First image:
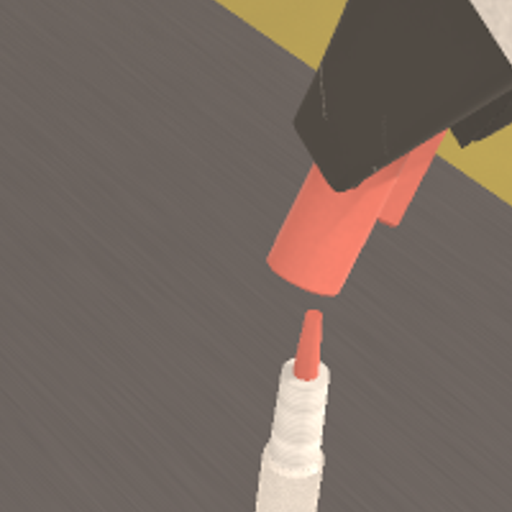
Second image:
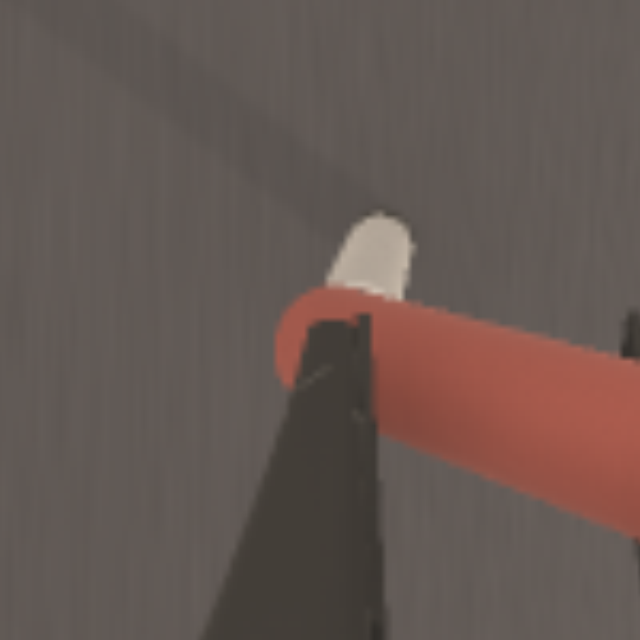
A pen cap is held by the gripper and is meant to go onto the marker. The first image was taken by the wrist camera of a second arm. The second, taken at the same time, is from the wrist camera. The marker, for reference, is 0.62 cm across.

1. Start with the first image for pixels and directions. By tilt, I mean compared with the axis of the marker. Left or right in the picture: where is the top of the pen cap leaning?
Right
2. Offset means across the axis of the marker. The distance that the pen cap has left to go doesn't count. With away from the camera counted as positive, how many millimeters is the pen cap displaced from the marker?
1.4 mm
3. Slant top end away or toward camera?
toward
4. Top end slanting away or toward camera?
away
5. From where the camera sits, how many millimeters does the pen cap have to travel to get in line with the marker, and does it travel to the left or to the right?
2.0 mm, to the right
